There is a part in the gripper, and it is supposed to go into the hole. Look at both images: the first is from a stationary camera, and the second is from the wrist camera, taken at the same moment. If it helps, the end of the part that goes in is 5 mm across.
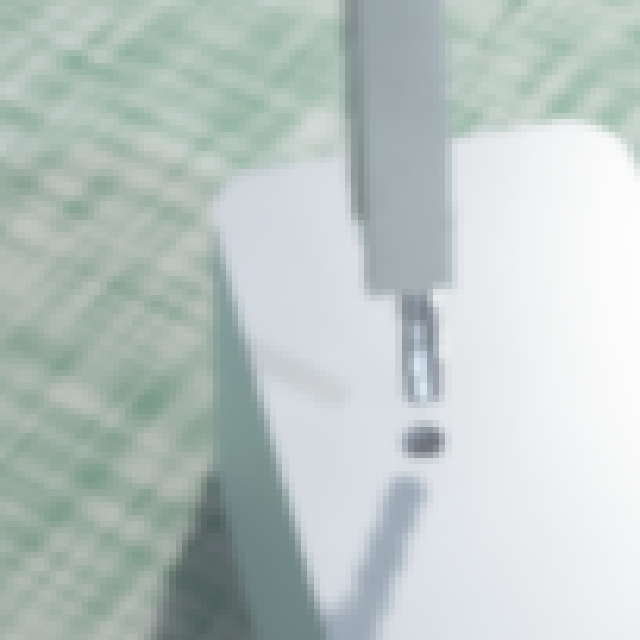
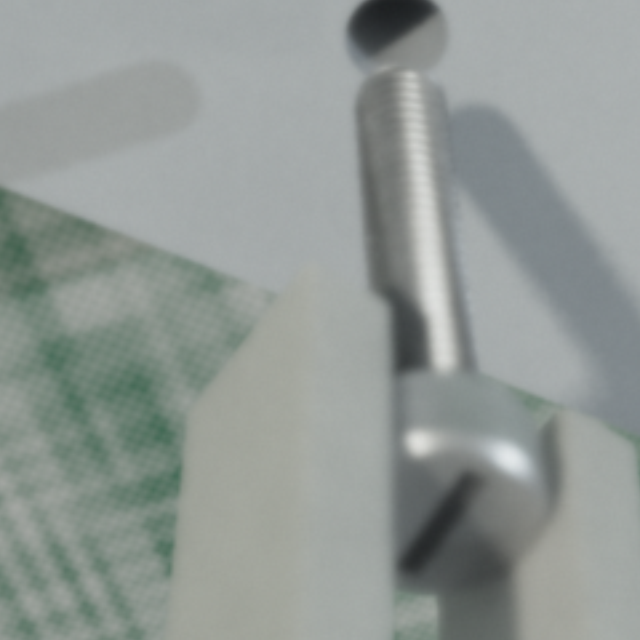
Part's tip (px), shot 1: [423, 392]
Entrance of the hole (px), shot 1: [423, 441]
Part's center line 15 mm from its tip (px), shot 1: [419, 303]
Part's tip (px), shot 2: [400, 101]
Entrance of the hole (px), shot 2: [397, 36]
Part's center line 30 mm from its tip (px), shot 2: [435, 471]
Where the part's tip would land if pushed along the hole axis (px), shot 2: [386, 31]
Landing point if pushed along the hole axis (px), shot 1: [422, 437]
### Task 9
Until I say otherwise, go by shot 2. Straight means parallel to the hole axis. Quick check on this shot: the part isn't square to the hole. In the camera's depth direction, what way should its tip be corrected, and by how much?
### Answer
Away from the camera, 2.0°
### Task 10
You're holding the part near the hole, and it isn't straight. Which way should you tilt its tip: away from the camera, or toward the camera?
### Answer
away
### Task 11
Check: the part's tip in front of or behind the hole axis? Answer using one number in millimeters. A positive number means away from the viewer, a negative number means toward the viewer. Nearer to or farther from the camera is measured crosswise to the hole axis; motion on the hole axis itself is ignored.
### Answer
0
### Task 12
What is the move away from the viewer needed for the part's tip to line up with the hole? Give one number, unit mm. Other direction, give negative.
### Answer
0
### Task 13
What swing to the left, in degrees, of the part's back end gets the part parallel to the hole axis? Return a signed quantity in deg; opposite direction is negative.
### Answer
-3.1
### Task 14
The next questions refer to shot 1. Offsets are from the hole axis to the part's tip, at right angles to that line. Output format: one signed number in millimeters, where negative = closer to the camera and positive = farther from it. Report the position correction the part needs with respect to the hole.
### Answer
-1
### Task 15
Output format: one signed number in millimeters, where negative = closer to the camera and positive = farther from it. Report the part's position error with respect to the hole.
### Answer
1
